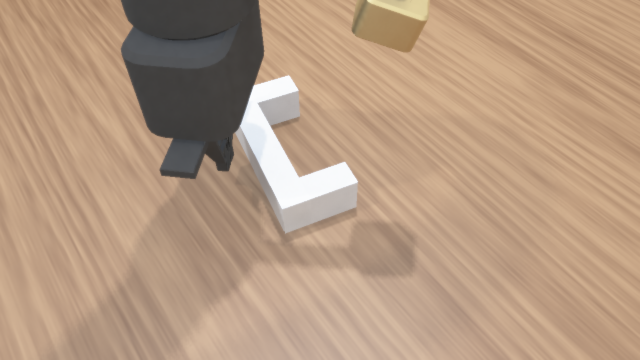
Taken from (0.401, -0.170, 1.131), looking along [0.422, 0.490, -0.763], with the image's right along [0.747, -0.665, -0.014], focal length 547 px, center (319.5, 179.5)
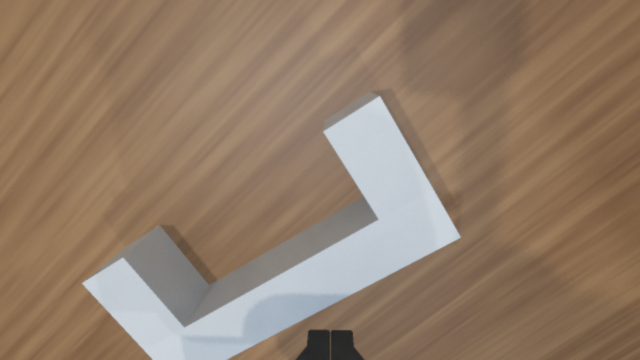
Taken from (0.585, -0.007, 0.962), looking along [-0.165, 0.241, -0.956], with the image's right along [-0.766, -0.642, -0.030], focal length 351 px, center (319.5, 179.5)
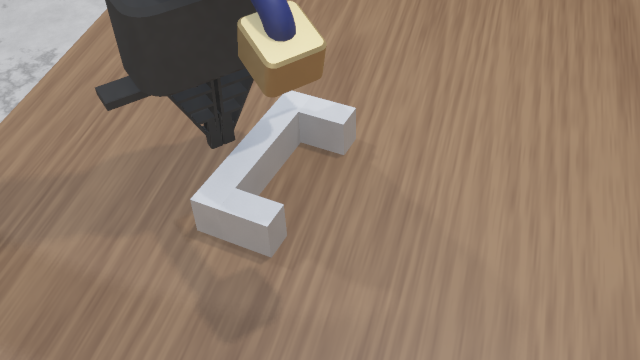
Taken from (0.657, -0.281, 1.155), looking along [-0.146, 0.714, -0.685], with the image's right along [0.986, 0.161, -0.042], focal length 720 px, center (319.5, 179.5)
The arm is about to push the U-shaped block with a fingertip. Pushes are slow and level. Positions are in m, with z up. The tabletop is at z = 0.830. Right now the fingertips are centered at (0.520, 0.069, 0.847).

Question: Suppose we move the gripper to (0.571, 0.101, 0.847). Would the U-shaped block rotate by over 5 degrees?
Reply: Yes

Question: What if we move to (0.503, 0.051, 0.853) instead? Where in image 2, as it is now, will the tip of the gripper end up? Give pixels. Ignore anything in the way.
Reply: (396, 343)

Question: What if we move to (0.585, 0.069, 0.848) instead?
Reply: (194, 241)
